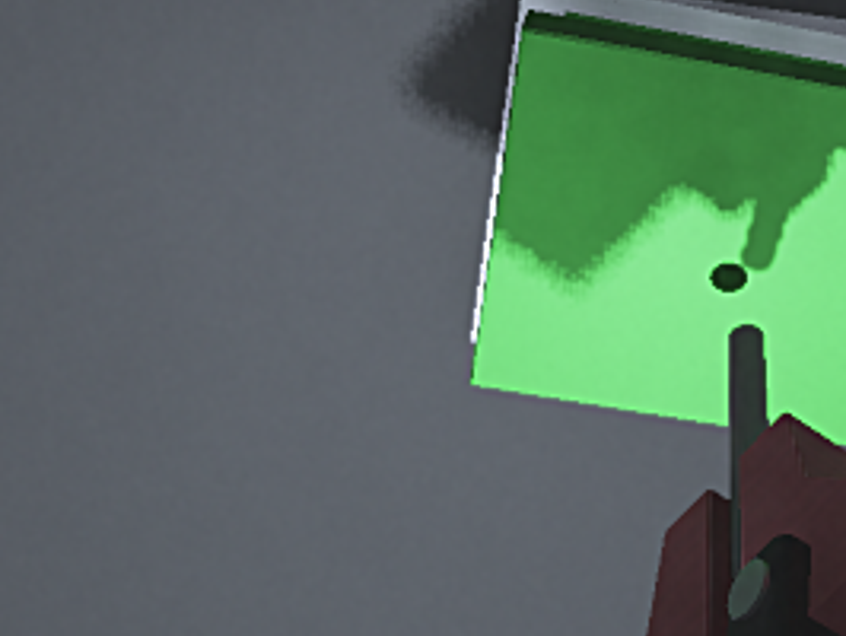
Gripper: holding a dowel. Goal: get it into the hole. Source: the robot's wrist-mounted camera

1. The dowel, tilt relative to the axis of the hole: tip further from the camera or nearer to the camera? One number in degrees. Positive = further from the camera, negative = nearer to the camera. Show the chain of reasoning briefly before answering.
Tip at [746, 338]
10 mm back along its center line: [748, 397]
If it were straight, that would be at [742, 404]
The difference has a component of 7.2 px nearer to the camera
At about 7.23 px/mm, that's 7.2 / 7.23 = 1.0 mm
Its tail end leans asin(1.0 / 10) = 6° that way, so its tip points further from the camera
Answer: +6
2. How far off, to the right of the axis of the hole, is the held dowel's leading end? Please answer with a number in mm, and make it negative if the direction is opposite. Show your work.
Tip at [746, 338], hole at [728, 277]
Gap along the axis ≈ 8.1 mm
Pushed straight in, it lands at [749, 290]
Its miss has a component of 21.4 px to the right
Scale that way ≈ 8.54 px/mm
Offset = 21.4 / 8.54 = 2.5 mm
Answer: +2.5
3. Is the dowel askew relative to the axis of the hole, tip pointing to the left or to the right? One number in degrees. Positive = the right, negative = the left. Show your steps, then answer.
Tip at [746, 338]
10 mm back along its center line: [748, 397]
If it were straight, that would be at [742, 404]
The difference has a component of 5.3 px to the right
At about 9.55 px/mm, that's 5.3 / 9.55 = 0.6 mm
Its tail end leans asin(0.6 / 10) = 3° that way, so its tip points to the left
Answer: -3
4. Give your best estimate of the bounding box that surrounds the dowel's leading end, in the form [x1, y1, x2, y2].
[728, 323, 764, 354]
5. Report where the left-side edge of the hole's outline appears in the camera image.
[709, 276]
